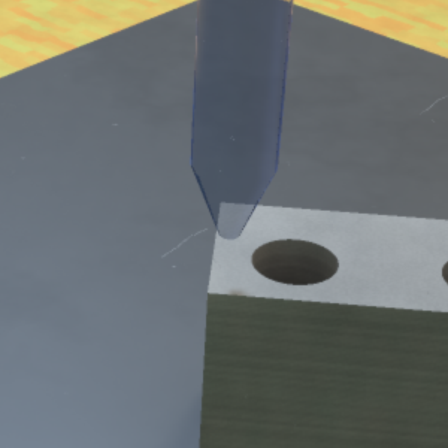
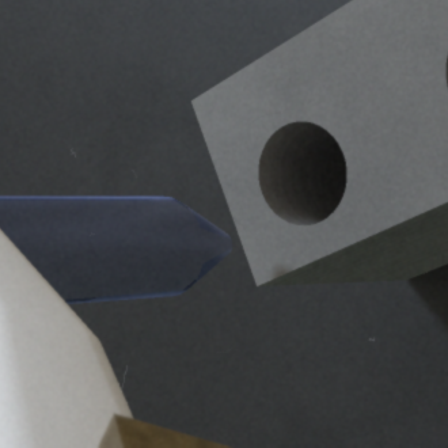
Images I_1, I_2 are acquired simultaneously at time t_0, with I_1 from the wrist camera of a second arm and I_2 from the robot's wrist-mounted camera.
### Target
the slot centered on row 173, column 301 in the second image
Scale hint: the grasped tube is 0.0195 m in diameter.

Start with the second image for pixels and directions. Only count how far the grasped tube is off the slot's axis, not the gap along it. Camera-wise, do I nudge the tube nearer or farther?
nearer
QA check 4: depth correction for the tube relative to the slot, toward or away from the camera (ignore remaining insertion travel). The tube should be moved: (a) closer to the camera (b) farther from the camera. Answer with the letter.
a
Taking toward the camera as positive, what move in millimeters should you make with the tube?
11.2 mm
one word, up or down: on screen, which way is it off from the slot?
down
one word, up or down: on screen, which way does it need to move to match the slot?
up
